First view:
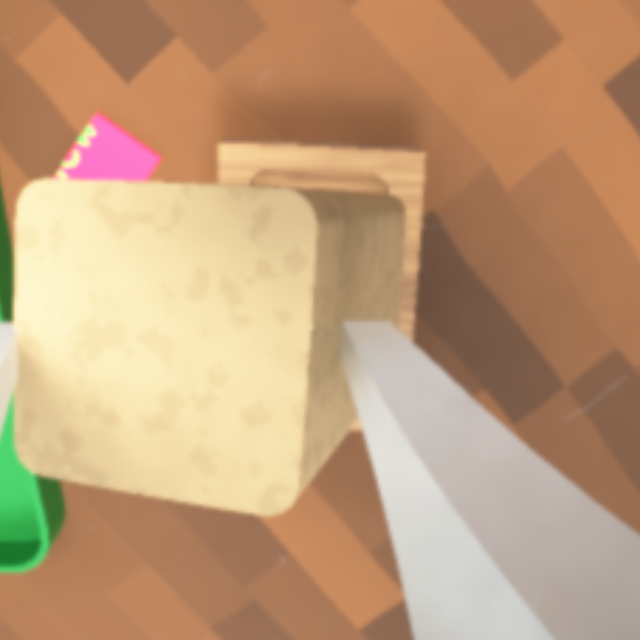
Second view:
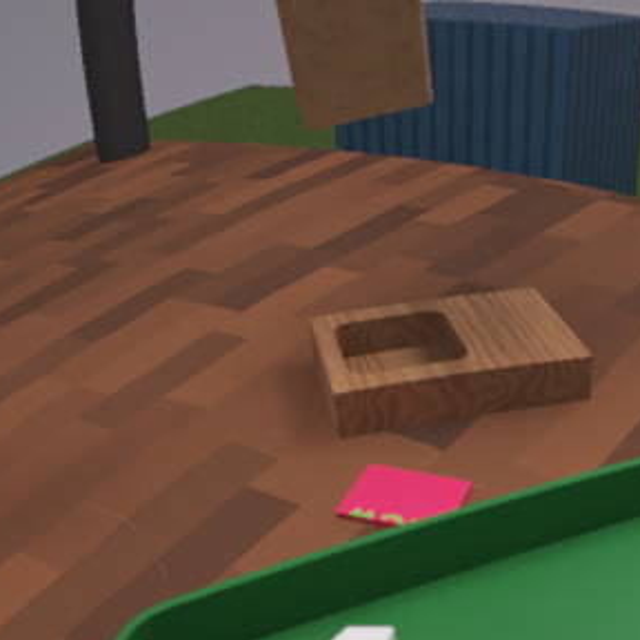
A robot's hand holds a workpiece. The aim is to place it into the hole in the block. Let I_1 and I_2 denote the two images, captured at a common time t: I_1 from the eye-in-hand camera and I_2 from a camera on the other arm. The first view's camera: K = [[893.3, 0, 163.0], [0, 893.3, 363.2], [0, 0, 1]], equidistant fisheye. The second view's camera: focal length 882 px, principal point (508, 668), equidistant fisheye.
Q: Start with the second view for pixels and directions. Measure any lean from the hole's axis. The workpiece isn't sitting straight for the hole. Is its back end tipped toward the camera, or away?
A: Toward

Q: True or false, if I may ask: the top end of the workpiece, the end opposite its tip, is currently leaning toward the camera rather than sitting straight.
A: True

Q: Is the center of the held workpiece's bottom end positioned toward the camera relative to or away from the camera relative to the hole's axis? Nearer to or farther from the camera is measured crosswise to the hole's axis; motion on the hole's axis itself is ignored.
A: toward

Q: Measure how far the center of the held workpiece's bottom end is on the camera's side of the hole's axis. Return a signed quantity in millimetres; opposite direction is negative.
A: +1.3
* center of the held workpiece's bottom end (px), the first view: (310, 281)
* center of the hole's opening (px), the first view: (317, 239)
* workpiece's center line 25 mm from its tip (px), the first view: (275, 295)
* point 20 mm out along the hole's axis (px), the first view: (315, 254)
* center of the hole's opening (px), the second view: (398, 340)
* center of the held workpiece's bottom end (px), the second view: (360, 94)
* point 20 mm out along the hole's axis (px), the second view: (396, 285)
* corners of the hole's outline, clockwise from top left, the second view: (331, 325), (441, 309), (472, 357), (350, 376)
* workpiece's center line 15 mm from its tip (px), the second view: (353, 49)
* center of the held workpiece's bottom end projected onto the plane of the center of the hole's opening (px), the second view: (375, 343)
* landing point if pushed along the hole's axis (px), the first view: (318, 211)

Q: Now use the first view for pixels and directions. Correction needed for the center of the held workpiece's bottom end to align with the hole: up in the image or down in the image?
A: down

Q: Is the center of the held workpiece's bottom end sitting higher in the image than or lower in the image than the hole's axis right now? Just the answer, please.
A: higher
